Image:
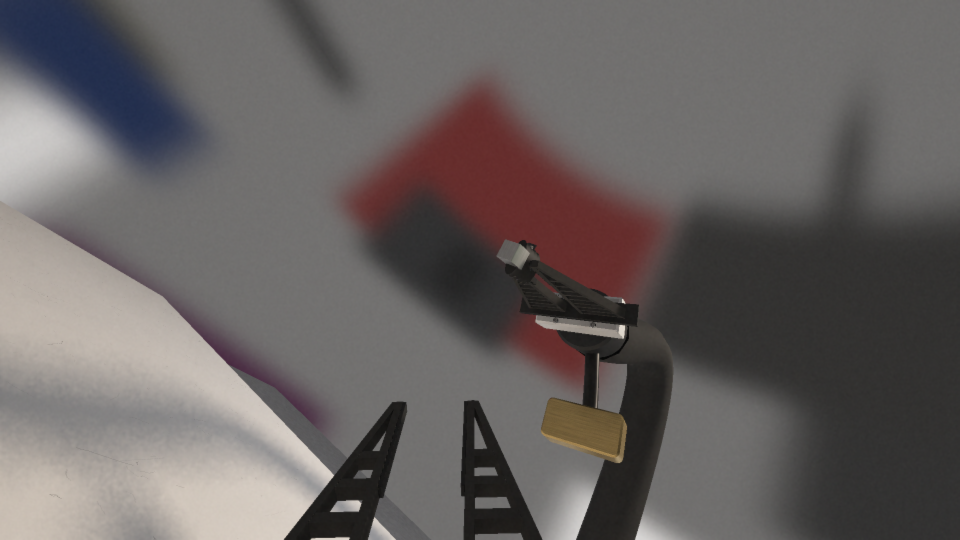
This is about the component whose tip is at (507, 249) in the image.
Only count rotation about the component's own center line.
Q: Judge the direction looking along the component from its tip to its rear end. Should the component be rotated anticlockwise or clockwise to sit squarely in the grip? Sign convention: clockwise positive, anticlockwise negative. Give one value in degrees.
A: -17

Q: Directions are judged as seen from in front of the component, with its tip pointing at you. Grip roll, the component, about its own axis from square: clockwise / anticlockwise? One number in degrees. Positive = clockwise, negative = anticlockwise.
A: 17

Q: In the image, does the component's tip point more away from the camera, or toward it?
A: toward

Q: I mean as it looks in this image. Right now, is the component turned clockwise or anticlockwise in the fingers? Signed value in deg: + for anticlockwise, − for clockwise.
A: -17
